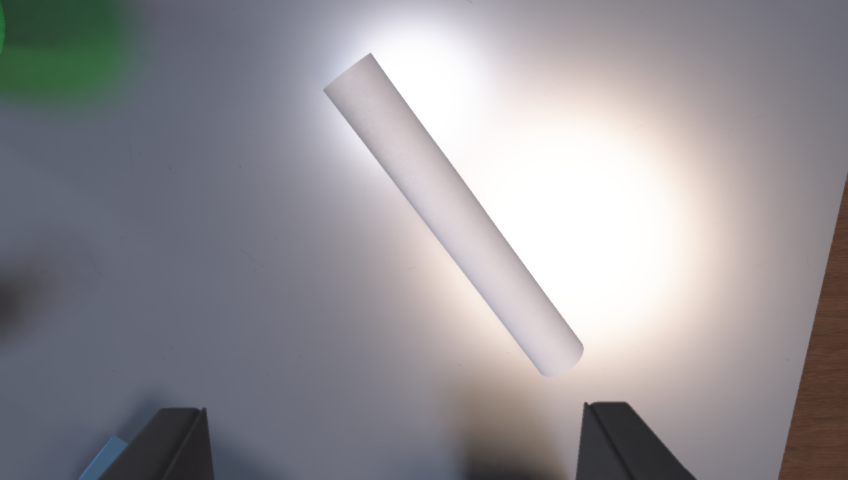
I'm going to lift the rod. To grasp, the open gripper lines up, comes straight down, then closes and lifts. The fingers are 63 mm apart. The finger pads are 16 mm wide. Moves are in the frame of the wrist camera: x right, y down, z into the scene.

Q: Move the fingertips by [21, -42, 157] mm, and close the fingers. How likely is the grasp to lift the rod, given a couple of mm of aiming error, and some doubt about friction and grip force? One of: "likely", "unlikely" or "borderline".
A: borderline

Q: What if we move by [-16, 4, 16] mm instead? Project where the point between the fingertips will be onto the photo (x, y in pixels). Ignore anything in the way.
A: [320, 436]

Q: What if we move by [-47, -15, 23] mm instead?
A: [183, 334]
